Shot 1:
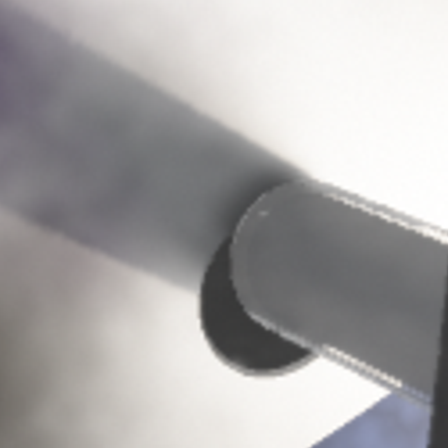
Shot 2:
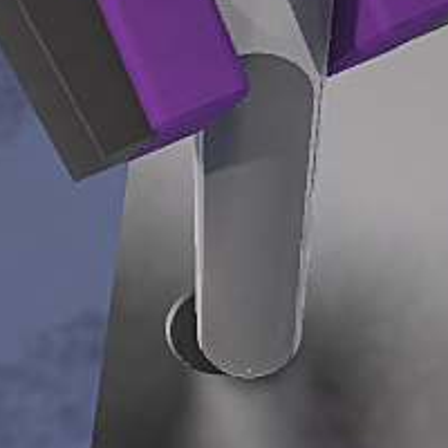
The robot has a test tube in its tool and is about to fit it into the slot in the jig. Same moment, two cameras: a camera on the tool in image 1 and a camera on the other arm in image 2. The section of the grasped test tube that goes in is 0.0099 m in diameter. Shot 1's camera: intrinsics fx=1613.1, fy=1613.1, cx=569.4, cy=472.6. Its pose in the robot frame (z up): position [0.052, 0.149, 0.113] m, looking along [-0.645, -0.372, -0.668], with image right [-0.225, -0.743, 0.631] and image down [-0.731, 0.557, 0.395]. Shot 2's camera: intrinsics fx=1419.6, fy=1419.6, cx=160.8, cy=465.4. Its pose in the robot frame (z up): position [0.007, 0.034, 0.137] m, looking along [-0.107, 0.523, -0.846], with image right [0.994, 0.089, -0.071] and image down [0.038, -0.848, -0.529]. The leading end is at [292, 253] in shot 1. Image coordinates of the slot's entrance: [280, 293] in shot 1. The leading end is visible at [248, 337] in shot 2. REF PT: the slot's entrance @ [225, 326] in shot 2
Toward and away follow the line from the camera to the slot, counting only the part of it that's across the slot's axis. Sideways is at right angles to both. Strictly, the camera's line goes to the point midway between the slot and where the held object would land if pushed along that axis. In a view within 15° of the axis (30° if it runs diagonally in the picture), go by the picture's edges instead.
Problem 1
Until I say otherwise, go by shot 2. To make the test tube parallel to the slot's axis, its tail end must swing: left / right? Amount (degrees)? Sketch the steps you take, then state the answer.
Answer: Leading end at [248, 337]
30 mm back along its center line: [257, 117]
If it were straight, that would be at [241, 103]
The difference has a component of 15.4 px right
At about 12.98 px/mm, that's 15.4 / 12.98 = 1.2 mm
Its tail end leans asin(1.2 / 30) = 2° that way, so its leading end points left
Answer: left, 2 degrees
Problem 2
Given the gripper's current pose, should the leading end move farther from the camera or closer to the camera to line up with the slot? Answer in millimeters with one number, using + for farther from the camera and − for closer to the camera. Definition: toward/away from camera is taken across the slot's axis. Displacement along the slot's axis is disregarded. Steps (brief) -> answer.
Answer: Shot 2: leading end at [248, 337], slot at [225, 326]
Shot 1: leading end at [292, 253], slot at [280, 293]
Let g be the gap along the axis, d the offset away from shot 2's camera, and s the offset to the right in shot 2
s ≈ 2.2 mm
In shot 2 it looks -1.2 mm out along the axis: 0.61 g + 0.79 d - 0.01 s = -1.2
In shot 1 it looks -0.7 mm out along the axis: 0.59 g - 0.33 d - 0.73 s = -0.7
Solving: g = 0.5 mm, d = -1.9 mm
Answer: 1.9
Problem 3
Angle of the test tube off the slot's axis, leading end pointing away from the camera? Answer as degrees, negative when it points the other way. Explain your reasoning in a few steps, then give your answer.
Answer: Leading end at [248, 337]
30 mm back along its center line: [257, 117]
If it were straight, that would be at [241, 103]
The difference has a component of 13.9 px closer to the camera
At about 9.27 px/mm, that's 13.9 / 9.27 = 1.5 mm
Its tail end leans asin(1.5 / 30) = 3° that way, so its leading end points farther from the camera
Answer: 3
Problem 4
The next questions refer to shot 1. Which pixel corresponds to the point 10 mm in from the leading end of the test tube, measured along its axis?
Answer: [383, 294]
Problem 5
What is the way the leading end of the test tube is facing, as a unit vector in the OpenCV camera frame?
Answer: [-0.65, -0.34, 0.68]
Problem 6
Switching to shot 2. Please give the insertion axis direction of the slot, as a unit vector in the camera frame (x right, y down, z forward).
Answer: [0.07, 0.53, 0.85]
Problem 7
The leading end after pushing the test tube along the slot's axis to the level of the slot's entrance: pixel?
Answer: [248, 340]
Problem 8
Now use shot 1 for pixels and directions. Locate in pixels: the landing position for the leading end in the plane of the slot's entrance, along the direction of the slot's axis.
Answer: [288, 251]
